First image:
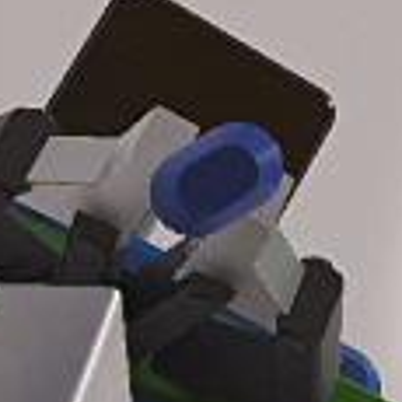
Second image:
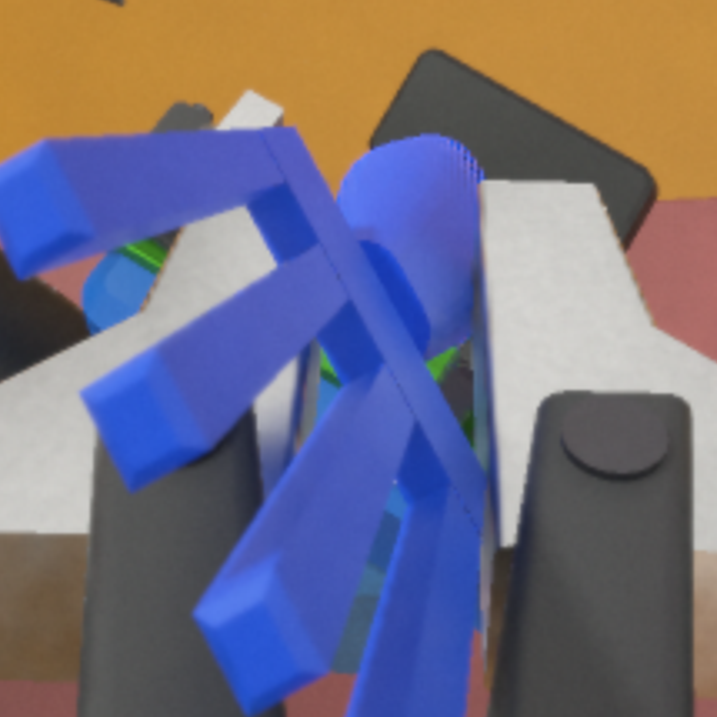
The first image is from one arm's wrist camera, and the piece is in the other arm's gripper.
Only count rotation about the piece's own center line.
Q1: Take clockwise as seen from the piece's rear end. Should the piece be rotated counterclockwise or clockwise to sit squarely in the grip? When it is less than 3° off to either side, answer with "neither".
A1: clockwise
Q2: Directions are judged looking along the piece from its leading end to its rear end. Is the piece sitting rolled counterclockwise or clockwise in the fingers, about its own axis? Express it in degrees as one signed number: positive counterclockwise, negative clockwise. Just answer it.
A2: -31
